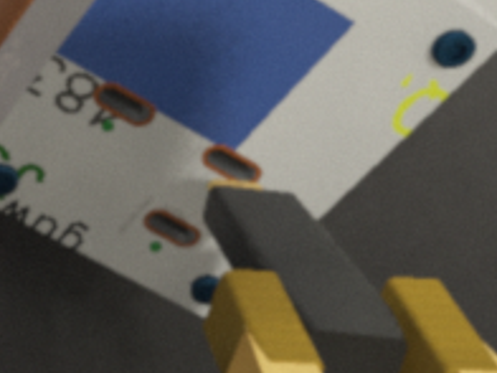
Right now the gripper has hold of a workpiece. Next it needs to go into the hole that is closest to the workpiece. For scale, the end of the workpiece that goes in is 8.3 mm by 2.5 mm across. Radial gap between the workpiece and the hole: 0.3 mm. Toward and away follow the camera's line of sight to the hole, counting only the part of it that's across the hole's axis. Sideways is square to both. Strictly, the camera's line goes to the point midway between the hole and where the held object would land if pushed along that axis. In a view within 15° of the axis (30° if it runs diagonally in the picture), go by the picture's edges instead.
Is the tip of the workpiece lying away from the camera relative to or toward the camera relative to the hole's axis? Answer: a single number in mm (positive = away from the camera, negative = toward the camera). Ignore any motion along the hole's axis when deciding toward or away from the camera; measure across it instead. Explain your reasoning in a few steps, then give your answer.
Tip at (234, 187), hole at (231, 165)
Gap along the axis ≈ 6.5 mm
Pushed straight in, it lands at (225, 164)
Its miss has a component of 3.3 px toward the camera
Scale that way ≈ 5.25 px/mm
Offset = 3.3 / 5.25 = 0.6 mm
Answer: -0.6

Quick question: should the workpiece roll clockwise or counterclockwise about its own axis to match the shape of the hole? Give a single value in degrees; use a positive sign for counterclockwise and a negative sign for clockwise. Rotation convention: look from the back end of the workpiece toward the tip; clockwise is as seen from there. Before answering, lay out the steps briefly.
Across its tip, its midline runs from (207, 184) to (261, 190)
Matched to the hole, that would run from (212, 174) to (256, 200)
So it's rolled about 25° counterclockwise
Answer: -25

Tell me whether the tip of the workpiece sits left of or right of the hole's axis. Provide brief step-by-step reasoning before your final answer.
Tip at (234, 187), hole at (231, 165)
Gap along the axis ≈ 6.5 mm
Pushed straight in, it lands at (225, 164)
Its miss has a component of 5.1 px left
Scale that way ≈ 6.7 px/mm
Offset = 5.1 / 6.7 = 0.8 mm
Answer: left

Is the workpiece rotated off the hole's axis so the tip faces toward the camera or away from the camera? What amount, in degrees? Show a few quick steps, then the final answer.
Tip at (234, 187)
30 mm back along its center line: (303, 285)
If it were straight, that would be at (284, 323)
The difference has a component of 27.9 px toward the camera
At about 6.07 px/mm, that's 27.9 / 6.07 = 4.6 mm
Its back end leans asin(4.6 / 30) = 9° that way, so its tip points away from the camera
Answer: away, 9 degrees

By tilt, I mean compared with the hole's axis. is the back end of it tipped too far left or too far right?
right

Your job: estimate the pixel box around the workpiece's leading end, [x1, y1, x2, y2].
[206, 178, 261, 197]

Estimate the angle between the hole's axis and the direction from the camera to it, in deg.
35 degrees
